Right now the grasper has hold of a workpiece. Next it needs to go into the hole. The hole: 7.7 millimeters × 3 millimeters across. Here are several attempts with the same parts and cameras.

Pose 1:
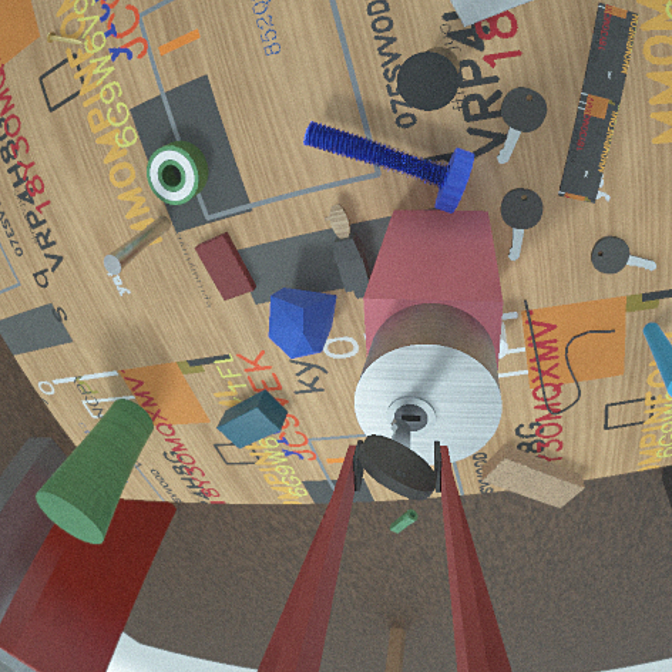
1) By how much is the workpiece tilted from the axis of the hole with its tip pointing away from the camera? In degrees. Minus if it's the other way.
15

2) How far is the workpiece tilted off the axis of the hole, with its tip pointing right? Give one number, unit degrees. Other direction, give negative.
-3

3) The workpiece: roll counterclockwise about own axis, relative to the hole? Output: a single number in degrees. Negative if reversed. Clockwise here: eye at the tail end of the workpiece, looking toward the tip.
-31

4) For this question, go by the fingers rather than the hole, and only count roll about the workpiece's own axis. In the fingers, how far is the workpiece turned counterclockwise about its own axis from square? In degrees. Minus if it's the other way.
-31

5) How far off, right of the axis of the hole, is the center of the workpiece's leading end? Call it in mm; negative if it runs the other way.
-4
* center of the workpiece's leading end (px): (400,422)
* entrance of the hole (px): (410,418)
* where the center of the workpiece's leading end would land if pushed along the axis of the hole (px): (401,418)
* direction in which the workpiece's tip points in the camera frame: [0.00, -0.20, 0.98]
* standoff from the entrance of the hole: 3 mm

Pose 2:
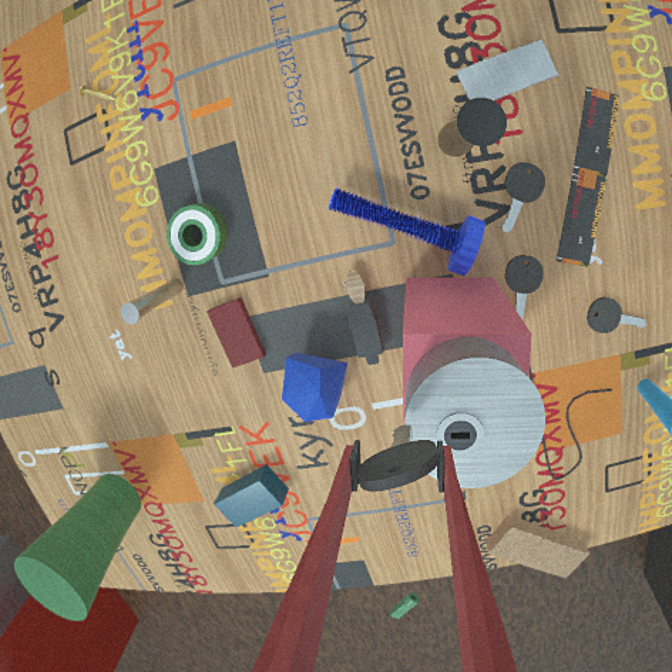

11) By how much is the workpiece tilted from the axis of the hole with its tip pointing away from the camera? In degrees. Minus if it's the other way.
5

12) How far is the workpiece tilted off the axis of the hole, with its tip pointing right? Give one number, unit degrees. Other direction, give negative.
1

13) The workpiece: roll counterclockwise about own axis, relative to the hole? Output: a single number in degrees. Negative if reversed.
19

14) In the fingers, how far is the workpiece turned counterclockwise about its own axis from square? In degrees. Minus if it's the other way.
19

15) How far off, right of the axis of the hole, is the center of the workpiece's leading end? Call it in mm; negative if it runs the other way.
-22
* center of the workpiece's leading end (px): (403,428)
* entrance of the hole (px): (460,435)
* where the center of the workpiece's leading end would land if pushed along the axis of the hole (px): (403,423)
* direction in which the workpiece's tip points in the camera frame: [0.02, -0.11, 0.99]
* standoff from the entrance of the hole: 5 mm

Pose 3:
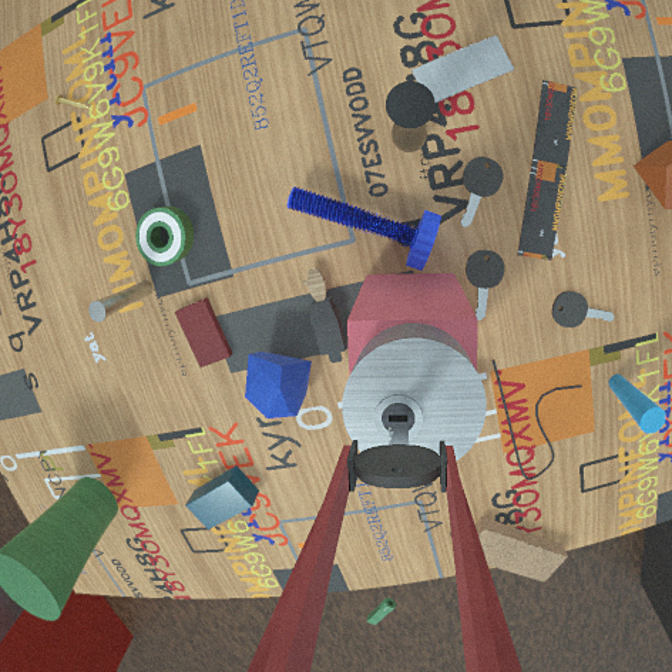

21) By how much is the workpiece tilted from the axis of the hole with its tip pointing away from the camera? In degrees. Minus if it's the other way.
2

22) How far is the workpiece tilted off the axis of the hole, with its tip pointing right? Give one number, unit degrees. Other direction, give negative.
-1

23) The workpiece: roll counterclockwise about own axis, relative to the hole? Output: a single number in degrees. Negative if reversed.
-1

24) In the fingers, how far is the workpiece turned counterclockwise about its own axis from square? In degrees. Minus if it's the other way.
0

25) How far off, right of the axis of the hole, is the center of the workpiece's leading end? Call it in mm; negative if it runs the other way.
0
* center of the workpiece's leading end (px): (398,427)
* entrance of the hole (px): (398,418)
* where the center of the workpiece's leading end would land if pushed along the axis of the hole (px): (398,423)
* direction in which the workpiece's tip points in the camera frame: [-0.02, -0.13, 0.99]
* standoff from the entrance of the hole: 5 mm

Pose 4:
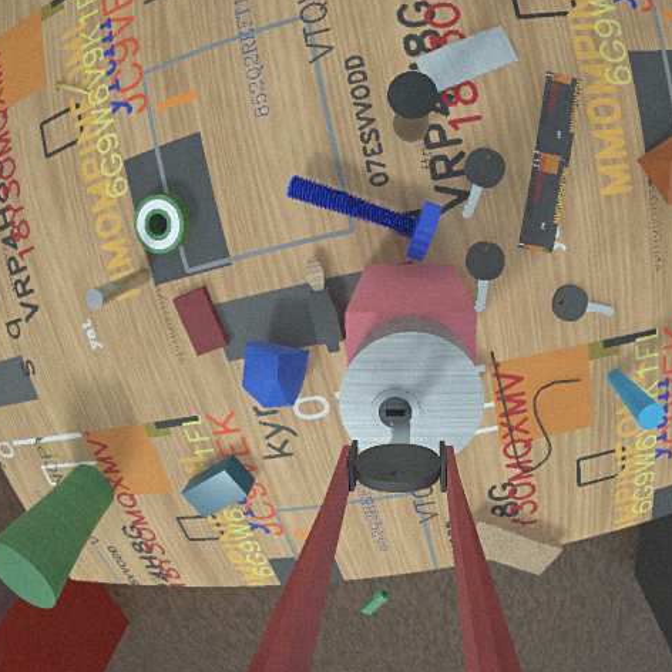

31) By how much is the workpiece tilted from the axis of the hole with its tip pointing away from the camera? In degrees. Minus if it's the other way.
-1

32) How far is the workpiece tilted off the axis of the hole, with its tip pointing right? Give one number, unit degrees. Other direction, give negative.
1

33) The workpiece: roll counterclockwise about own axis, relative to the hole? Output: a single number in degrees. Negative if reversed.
0

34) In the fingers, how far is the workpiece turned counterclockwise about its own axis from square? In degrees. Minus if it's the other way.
0

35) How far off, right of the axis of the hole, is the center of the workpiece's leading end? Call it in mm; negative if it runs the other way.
2
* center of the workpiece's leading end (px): (400,422)
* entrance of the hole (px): (395,412)
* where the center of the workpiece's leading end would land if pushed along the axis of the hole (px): (401,418)
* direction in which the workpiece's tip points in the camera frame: [0.00, -0.20, 0.98]
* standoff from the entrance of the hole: 4 mm

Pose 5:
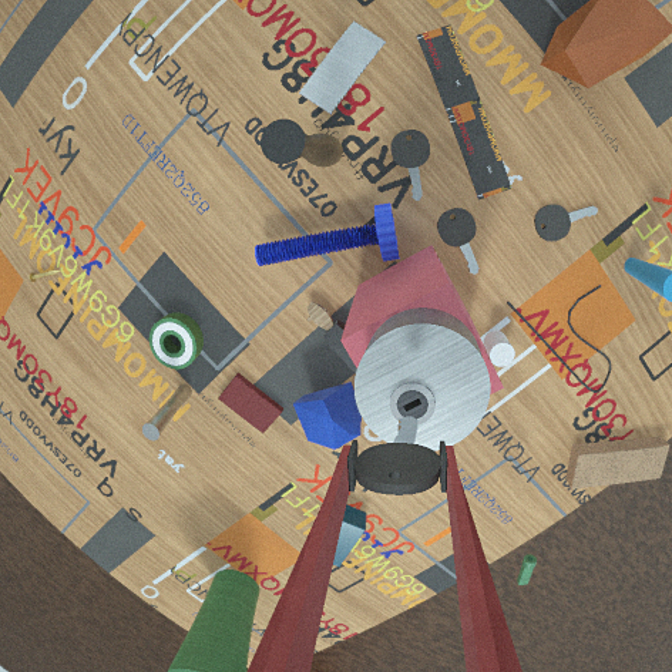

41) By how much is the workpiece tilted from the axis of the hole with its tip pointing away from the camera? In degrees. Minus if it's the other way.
-2

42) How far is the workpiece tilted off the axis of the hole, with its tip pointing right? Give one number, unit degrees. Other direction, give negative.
3

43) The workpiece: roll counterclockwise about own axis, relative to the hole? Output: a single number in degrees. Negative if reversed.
-29

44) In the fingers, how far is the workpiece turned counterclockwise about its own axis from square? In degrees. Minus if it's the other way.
0

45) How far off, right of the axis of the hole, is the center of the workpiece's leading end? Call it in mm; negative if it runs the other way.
-1
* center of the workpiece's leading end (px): (409,419)
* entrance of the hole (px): (412,404)
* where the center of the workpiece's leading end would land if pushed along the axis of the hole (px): (410,402)
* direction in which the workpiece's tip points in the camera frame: [0.09, -0.24, 0.97]
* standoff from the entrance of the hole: 19 mm
